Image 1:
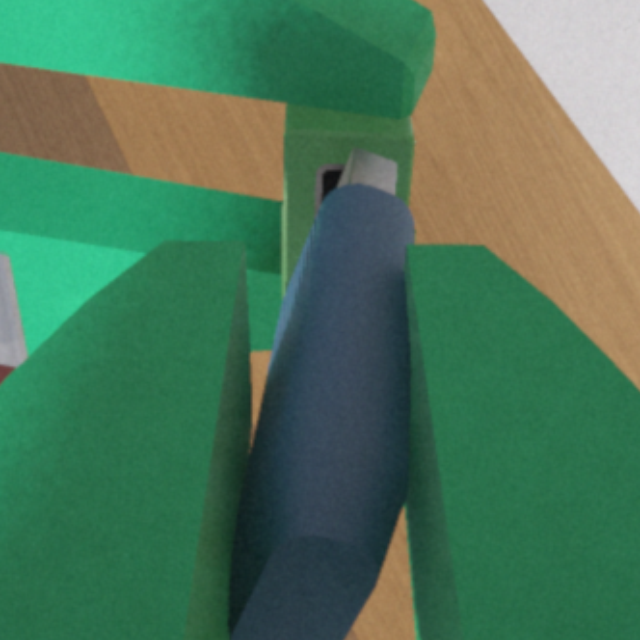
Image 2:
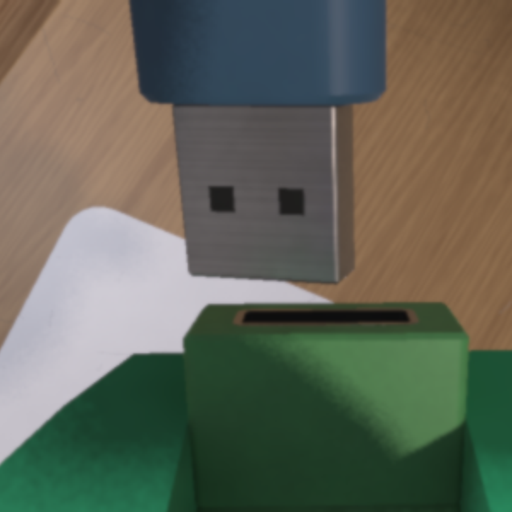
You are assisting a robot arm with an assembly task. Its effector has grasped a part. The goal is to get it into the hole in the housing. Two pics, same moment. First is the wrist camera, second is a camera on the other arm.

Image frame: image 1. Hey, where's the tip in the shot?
(353, 206)
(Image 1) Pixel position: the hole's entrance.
(345, 226)
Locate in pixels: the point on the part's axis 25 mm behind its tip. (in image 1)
(335, 350)
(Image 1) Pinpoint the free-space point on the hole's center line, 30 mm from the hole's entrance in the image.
(351, 408)
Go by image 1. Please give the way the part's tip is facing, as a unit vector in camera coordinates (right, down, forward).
[0.03, -0.62, 0.78]
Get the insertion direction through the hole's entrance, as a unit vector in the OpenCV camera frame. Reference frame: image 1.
[-0.05, -0.63, 0.77]
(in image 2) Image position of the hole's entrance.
(326, 317)
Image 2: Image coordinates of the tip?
(272, 274)
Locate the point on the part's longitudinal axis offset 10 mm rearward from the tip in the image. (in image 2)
(264, 131)
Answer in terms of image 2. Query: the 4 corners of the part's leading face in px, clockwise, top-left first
(187, 276), (211, 263), (355, 271), (339, 285)
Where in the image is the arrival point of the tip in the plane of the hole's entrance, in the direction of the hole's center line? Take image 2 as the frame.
(273, 315)
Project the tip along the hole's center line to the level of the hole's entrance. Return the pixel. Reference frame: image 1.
(353, 191)
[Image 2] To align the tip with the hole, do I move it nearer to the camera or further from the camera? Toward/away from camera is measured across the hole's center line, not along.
nearer
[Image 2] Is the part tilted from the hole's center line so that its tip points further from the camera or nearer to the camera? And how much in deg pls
5 deg further
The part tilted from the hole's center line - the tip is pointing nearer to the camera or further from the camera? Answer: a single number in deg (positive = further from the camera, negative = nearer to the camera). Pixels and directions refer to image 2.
5
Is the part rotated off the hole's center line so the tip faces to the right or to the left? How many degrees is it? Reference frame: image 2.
1 deg right
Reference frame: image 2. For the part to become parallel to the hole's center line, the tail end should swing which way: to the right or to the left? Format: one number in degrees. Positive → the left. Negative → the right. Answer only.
-1
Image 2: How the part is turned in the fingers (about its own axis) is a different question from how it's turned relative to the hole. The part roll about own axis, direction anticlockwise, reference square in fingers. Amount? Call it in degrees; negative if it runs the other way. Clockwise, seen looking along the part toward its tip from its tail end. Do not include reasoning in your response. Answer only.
-20
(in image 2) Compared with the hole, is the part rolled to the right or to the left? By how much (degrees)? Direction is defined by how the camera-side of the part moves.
18 deg left
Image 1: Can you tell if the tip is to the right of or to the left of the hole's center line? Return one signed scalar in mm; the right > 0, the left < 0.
1
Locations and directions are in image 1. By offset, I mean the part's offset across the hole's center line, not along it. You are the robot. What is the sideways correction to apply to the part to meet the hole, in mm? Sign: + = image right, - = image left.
-1 mm
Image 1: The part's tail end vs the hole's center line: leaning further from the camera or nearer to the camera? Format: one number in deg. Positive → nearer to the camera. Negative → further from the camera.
1
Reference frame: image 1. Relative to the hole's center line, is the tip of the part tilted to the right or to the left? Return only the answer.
right
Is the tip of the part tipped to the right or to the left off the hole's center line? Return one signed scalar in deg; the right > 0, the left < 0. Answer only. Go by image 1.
5
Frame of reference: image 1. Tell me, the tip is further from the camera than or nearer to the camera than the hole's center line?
nearer
